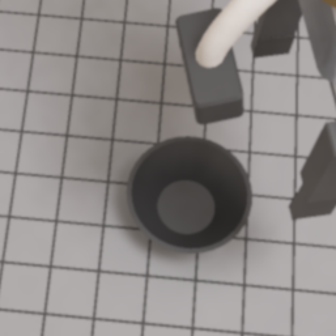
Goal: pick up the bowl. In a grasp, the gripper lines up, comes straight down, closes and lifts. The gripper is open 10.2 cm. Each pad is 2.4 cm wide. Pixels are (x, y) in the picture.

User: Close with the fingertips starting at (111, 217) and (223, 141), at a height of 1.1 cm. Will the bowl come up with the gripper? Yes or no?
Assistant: Yes
